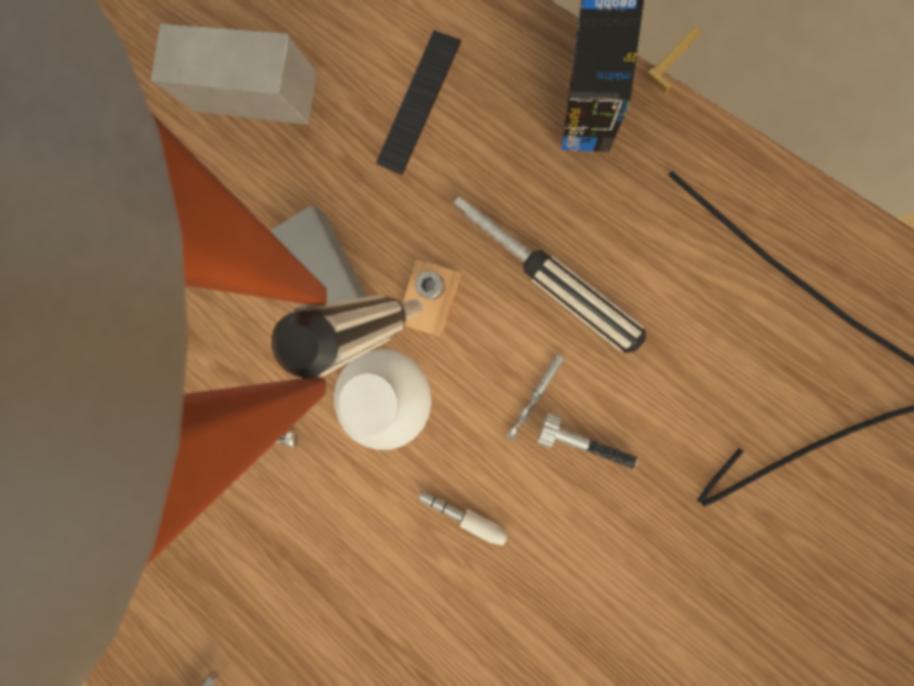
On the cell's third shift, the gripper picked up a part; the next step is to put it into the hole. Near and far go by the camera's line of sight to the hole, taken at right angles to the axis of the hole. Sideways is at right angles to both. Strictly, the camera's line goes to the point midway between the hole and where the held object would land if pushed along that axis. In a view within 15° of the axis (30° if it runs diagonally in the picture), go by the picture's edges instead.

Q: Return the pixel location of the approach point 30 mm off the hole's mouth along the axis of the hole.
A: (414, 276)
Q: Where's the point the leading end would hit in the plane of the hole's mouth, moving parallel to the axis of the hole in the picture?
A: (423, 308)
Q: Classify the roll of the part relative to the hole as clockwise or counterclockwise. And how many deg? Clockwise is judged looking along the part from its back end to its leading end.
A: counterclockwise, 17 degrees
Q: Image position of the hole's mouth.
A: (428, 284)
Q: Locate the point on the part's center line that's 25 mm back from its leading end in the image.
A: (405, 310)
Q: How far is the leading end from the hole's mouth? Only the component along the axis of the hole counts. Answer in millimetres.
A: Can't tell exactly from this far: probably 3 to 29 mm. A closer look would settle it.
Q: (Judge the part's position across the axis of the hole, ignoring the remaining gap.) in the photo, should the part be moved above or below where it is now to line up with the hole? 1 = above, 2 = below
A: 1
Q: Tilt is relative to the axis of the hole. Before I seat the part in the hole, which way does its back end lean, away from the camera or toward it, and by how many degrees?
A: Toward the camera, by 7 degrees.
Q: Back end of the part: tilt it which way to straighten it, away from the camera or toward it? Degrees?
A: Away from the camera, 7°
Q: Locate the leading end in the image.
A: (416, 306)
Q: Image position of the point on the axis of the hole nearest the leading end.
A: (421, 280)
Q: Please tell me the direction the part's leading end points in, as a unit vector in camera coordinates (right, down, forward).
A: [0.11, -0.16, 0.98]
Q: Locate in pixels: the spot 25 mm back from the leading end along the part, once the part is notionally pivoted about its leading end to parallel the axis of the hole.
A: (402, 302)
